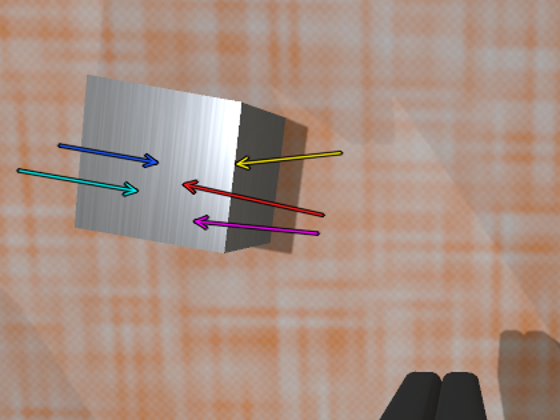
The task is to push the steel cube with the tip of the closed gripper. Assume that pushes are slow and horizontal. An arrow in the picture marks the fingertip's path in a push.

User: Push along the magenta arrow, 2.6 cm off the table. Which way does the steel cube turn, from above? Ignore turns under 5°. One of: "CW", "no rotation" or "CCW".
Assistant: CW
